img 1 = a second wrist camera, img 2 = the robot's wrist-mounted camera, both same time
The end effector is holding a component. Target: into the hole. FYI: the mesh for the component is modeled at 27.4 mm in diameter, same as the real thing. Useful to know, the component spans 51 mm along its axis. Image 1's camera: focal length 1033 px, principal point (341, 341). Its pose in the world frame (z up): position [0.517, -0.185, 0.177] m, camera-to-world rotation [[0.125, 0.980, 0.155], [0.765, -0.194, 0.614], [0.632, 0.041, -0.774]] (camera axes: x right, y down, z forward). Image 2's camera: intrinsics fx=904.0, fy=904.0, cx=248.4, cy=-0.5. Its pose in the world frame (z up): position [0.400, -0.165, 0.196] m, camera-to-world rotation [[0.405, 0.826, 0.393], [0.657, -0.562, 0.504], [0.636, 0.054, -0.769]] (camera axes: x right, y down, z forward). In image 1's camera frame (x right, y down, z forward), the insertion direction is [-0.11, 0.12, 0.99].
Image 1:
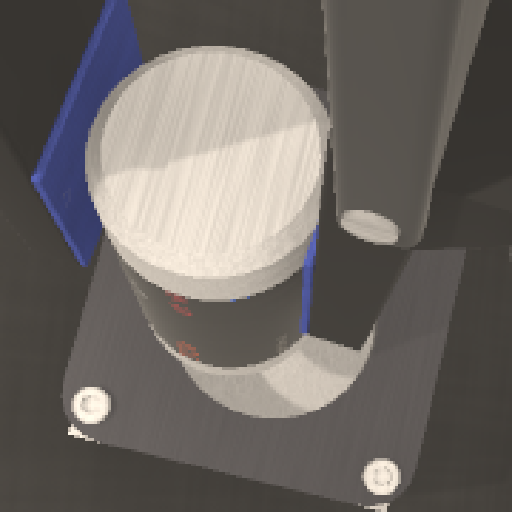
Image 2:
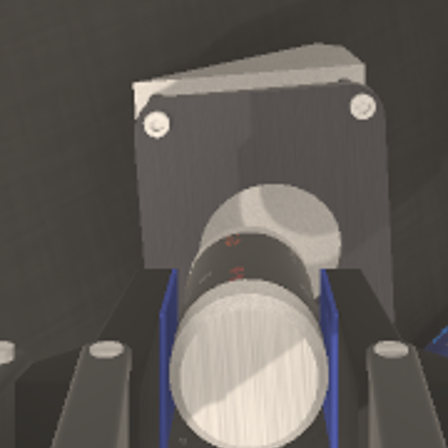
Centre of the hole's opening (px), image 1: (274, 314)
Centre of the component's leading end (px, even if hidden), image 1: (234, 292)
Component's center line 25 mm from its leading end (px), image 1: (225, 235)
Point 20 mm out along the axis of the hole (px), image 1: (280, 294)
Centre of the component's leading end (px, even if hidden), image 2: (248, 284)
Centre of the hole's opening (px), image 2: (271, 254)
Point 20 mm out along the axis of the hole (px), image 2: (282, 290)
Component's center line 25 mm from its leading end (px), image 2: (248, 324)
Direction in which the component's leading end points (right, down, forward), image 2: [0.00, 0.00, 1.00]
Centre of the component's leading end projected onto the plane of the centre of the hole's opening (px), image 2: (243, 259)
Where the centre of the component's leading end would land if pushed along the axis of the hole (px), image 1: (233, 306)
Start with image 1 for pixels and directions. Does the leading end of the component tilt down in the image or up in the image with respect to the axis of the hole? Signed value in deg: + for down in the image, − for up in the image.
+8.0
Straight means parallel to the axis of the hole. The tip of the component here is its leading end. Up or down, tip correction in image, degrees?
Up 8.0°
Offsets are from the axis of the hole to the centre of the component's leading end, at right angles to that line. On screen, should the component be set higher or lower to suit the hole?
lower
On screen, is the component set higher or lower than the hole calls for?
higher
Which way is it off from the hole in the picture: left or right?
Left
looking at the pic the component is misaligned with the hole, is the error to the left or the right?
to the left
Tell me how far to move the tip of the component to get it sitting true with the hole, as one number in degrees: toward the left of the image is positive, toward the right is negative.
3.2°
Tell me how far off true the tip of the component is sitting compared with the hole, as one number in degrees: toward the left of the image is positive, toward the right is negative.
-3.2°
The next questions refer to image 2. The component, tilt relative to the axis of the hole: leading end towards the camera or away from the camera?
Away
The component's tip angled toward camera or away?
away
